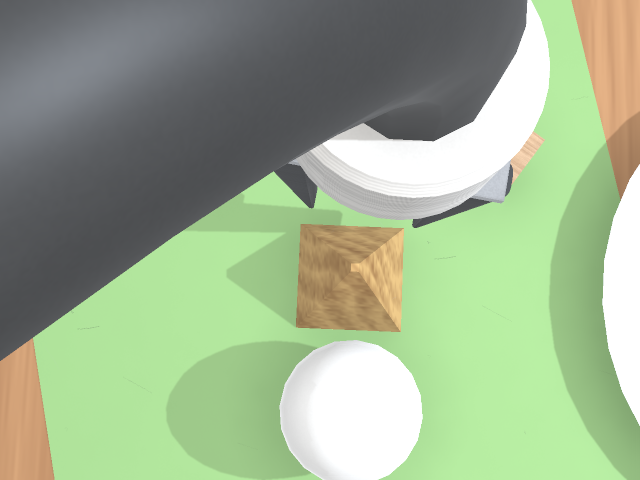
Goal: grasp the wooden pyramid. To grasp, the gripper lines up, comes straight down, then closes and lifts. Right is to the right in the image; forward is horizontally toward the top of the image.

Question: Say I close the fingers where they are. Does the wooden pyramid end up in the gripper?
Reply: No.
